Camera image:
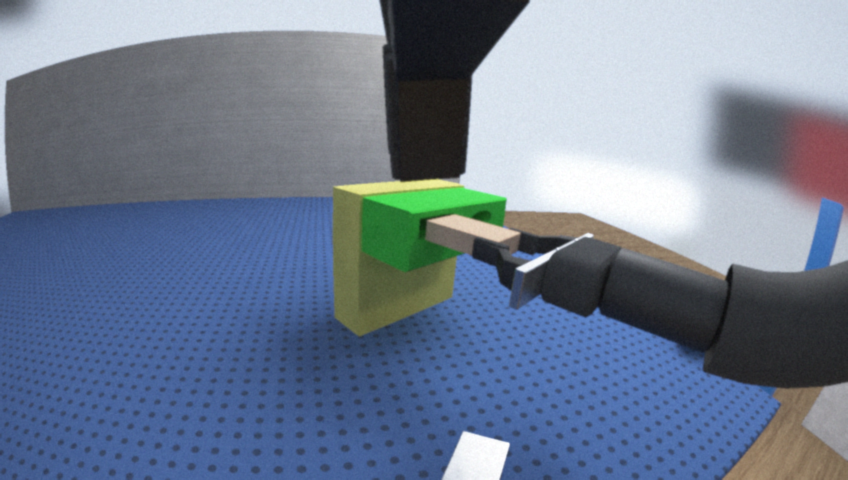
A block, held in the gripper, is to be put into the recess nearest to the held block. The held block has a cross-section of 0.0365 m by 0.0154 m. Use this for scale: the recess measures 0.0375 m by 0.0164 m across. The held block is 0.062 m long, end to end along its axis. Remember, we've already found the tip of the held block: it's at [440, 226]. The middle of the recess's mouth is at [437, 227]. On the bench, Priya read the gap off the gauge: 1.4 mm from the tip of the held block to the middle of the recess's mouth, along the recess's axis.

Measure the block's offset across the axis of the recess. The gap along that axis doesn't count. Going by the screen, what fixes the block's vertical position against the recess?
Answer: Bring it lower

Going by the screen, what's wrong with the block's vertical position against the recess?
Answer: It's high

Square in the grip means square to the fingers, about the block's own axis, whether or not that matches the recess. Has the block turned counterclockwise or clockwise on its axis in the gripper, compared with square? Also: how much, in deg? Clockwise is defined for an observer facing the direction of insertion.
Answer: 0°

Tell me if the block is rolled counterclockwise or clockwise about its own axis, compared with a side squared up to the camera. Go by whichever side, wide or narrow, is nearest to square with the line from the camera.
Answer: Counterclockwise

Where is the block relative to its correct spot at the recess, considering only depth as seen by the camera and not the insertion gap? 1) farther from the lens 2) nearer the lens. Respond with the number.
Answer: 1

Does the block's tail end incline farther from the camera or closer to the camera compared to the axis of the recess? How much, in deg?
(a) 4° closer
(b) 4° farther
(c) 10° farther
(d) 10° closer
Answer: b

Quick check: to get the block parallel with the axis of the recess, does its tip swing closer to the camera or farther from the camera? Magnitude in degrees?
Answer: 4° farther
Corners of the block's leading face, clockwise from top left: [427, 220], [454, 215], [452, 231], [425, 239]
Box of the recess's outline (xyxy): [419, 214, 452, 240]
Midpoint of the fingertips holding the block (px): [493, 241]
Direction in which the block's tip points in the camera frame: [-0.76, -0.26, 0.60]
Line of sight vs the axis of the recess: 51°
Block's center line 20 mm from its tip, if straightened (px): [459, 232]
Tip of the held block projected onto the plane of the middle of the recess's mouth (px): [439, 226]
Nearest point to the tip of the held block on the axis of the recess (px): [438, 227]
